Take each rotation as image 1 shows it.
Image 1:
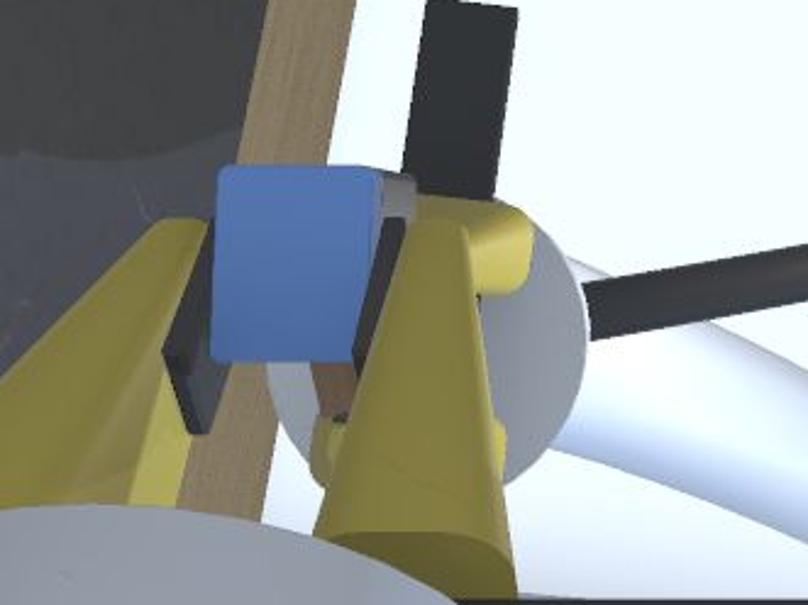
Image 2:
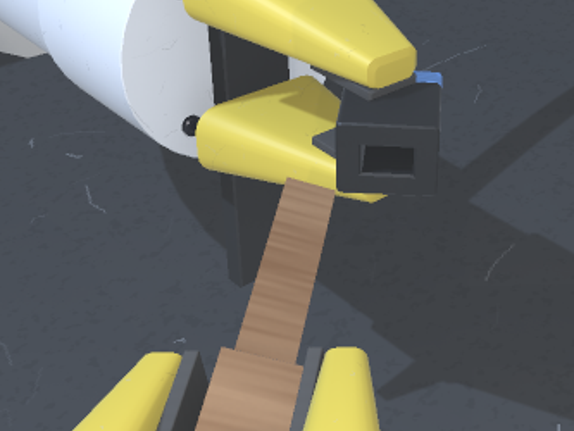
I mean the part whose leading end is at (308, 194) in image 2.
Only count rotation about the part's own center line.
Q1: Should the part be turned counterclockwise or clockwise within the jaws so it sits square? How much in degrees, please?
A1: Clockwise, 22°
